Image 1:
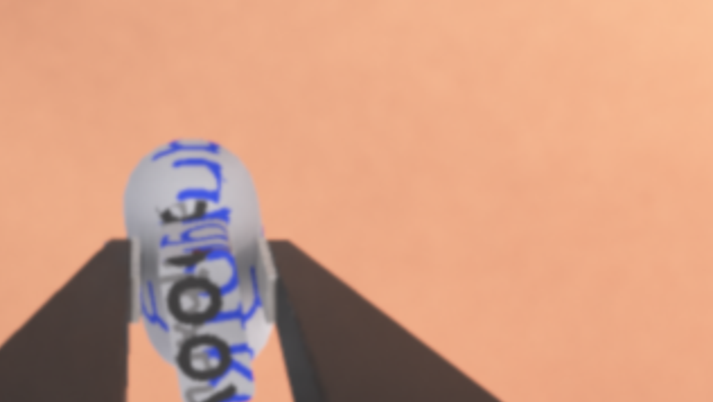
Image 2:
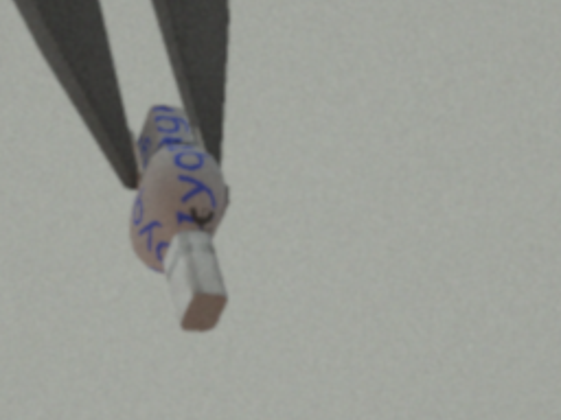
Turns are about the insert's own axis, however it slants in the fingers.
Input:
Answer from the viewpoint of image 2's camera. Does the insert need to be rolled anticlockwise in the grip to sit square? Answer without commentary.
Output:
yes

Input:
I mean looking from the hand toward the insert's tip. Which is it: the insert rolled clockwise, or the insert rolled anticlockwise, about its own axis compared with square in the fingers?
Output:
anticlockwise

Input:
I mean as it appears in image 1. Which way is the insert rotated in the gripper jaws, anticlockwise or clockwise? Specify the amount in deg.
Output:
anticlockwise, 10°

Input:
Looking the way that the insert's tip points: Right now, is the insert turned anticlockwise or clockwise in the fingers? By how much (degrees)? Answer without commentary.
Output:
anticlockwise, 10°
